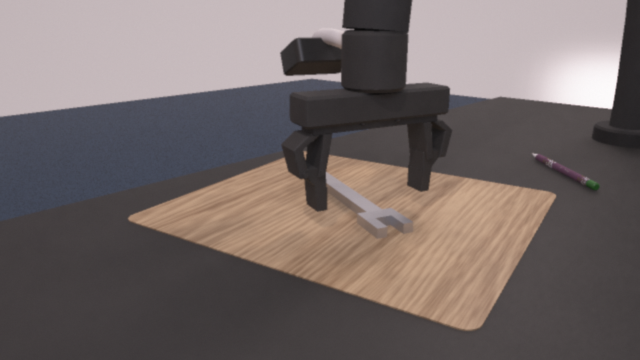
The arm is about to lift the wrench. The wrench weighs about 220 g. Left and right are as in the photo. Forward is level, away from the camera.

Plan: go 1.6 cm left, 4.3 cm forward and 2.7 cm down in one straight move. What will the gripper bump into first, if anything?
The table
